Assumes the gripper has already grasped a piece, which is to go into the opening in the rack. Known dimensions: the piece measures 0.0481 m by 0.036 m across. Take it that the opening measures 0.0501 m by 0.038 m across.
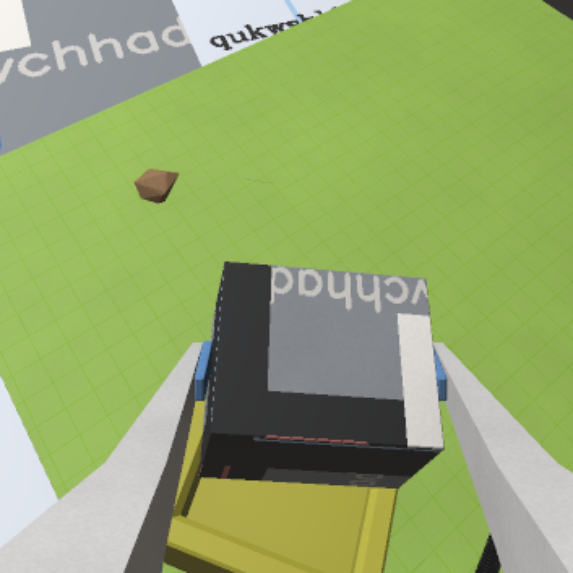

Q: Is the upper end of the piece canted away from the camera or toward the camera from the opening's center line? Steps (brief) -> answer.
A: If it were straight, the piece would be seen about 24° from end-on
It's seen about 18° from end-on
Its upper end leans 24 - 18 = 6° toward the camera, so its leading end points away from the camera
Answer: toward
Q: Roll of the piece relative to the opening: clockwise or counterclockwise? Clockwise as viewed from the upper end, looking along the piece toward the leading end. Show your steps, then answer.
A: Across its leading end, its midline runs from (205, 395) to (392, 407)
Matched to the opening, that would run from (212, 366) to (390, 438)
So it's rolled about 17° counterclockwise
Answer: counterclockwise
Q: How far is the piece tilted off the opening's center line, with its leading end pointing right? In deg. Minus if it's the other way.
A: -6
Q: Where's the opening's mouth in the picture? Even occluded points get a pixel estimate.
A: (285, 473)
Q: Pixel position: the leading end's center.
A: (300, 401)
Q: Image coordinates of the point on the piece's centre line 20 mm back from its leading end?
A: (313, 376)
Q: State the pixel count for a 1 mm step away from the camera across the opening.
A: 3.7
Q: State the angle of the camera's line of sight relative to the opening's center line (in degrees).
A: 20°
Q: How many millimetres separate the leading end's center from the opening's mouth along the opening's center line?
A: 47.6 mm
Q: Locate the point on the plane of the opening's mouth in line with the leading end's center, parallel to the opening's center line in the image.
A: (286, 474)
